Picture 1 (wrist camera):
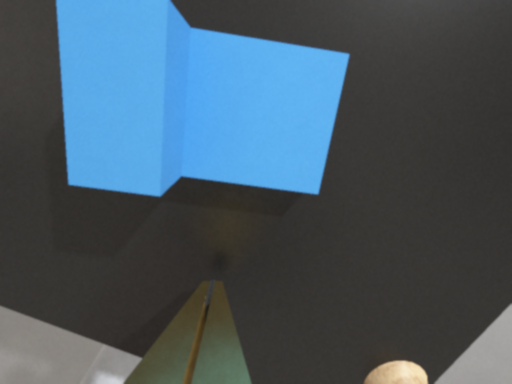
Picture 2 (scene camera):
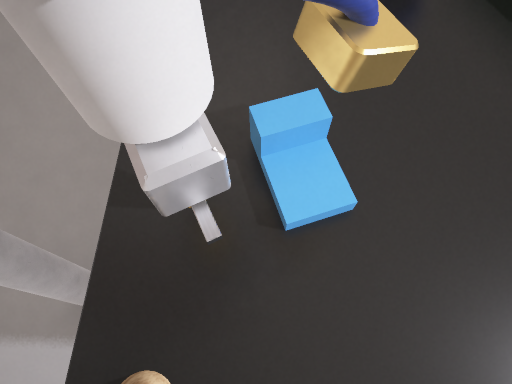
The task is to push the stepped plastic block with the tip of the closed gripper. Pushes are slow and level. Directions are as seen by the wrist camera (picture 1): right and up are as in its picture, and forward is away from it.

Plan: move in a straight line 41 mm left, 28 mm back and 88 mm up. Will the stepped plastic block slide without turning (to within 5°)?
No.
